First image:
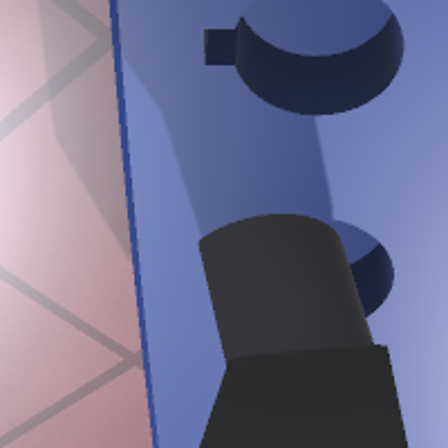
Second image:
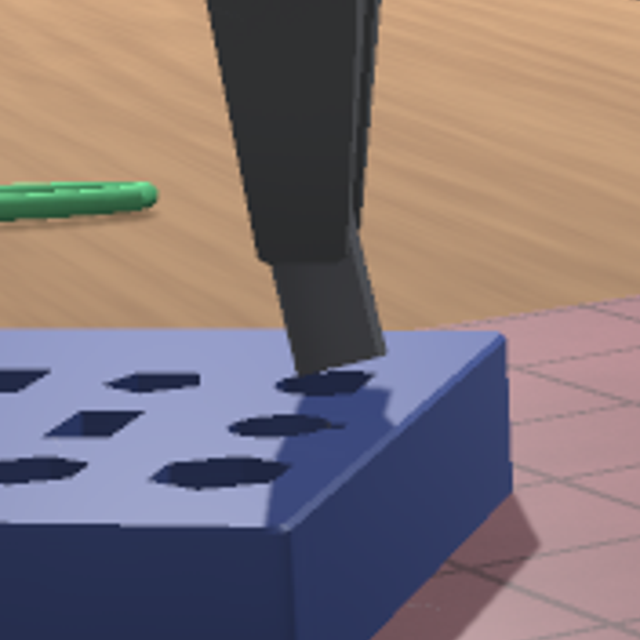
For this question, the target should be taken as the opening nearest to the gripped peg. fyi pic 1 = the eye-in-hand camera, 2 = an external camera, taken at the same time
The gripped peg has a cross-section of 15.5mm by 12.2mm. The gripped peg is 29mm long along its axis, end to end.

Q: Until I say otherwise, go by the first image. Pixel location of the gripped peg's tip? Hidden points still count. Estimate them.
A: (259, 268)
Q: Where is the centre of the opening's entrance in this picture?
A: (308, 278)
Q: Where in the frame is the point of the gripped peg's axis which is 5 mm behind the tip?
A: (271, 314)
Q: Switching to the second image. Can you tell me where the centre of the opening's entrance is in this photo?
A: (332, 383)
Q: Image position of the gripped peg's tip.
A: (352, 363)
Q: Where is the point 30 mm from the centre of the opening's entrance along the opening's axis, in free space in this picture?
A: (321, 170)
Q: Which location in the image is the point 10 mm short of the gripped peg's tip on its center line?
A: (335, 292)
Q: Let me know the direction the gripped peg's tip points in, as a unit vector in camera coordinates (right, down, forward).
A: [0.23, 0.97, 0.00]
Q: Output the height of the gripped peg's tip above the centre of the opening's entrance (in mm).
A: 4.0 mm
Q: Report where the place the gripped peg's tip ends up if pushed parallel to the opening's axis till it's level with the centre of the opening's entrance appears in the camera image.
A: (353, 392)
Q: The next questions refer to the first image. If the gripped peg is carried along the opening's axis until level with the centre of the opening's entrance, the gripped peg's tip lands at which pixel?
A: (260, 236)
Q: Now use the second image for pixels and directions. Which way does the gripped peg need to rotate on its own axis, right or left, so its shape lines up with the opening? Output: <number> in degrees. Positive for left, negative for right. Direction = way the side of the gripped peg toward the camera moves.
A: 10
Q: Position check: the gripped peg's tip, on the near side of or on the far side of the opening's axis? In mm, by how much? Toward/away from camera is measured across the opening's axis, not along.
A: Near side, 6.6 mm
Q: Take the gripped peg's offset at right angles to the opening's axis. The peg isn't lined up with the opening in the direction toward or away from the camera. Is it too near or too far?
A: Too near
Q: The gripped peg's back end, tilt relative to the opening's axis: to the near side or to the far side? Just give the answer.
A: Far side
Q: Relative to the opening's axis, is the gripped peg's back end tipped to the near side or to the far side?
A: Far side
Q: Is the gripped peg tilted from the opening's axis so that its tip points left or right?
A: Right
